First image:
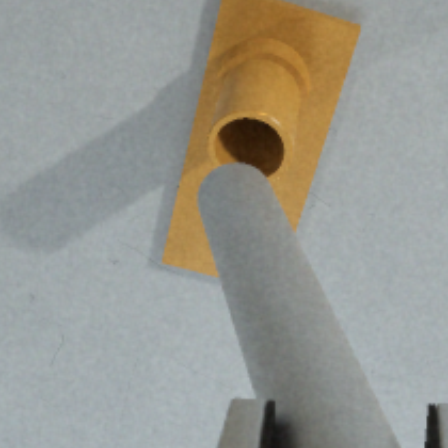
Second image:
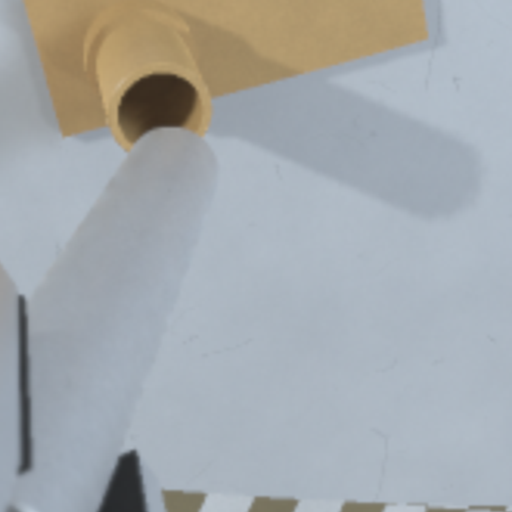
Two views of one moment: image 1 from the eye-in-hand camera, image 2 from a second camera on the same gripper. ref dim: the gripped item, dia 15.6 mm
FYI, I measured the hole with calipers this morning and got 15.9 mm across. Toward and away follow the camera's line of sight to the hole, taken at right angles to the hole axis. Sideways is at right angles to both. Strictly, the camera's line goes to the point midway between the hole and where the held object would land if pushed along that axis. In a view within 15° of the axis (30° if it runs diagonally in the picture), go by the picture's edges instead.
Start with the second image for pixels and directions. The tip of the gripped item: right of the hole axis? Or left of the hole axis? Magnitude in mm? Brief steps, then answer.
Tip at (172, 172), hole at (160, 113)
Gap along the axis ≈ 24.0 mm
Pushed straight in, it lands at (154, 118)
Its miss has a component of 7.8 px left
Scale that way ≈ 5.44 px/mm
Offset = 7.8 / 5.44 = 1.4 mm
Answer: 1.4 mm left
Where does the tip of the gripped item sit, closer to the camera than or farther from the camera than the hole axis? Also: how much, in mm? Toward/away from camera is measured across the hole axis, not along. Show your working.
The second image: tip at (172, 172), hole at (160, 113)
The first image: tip at (235, 198), hole at (249, 149)
Let g be the gap along the axis, d the offset away from the second image's camera, and s the offset to the right in the second image
s ≈ -1.4 mm
In the second image it looks 9.8 mm out along the axis: 0.39 g + 0.92 d + 0.01 s = 9.8
In the first image it looks 10.4 mm out along the axis: 0.49 g + 0.04 d + 0.87 s = 10.4
Solving: g = 23.7 mm, d = 0.6 mm
Answer: 0.6 mm farther
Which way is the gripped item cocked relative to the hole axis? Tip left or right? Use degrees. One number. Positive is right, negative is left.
+12
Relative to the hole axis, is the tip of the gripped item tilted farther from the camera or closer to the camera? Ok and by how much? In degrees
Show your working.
Tip at (172, 172)
50 mm back along its center line: (116, 282)
If it were straight, that would be at (226, 337)
The difference has a component of 76.0 px closer to the camera
At about 6.76 px/mm, that's 76.0 / 6.76 = 11.2 mm
Its rear end leans asin(11.2 / 50) = 13° that way, so its tip points farther from the camera
Answer: 13 degrees farther
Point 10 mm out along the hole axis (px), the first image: (244, 171)
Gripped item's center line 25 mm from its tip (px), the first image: (254, 247)
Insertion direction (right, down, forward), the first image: [0.00, -0.62, 0.79]
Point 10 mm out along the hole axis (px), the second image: (167, 134)
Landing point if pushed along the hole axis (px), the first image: (247, 143)
